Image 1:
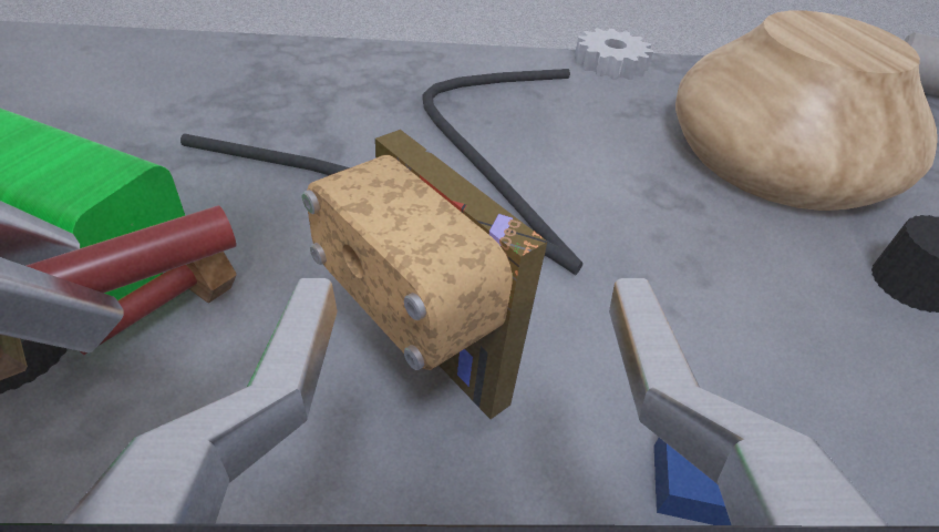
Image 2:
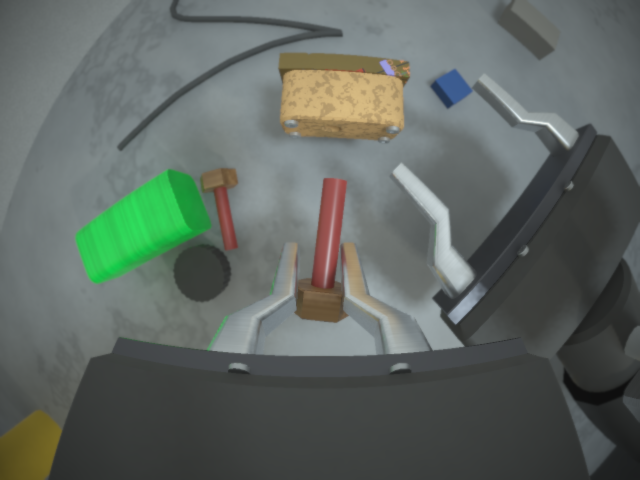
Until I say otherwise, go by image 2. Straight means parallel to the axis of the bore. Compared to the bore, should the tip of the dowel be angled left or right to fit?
Left.
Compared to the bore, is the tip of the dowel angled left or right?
Right.
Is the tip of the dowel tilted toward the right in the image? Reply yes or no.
yes
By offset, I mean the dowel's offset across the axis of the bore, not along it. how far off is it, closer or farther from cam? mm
closer, 25 mm
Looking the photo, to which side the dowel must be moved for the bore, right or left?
Left
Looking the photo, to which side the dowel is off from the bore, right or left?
Right
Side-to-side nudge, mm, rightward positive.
-2 mm
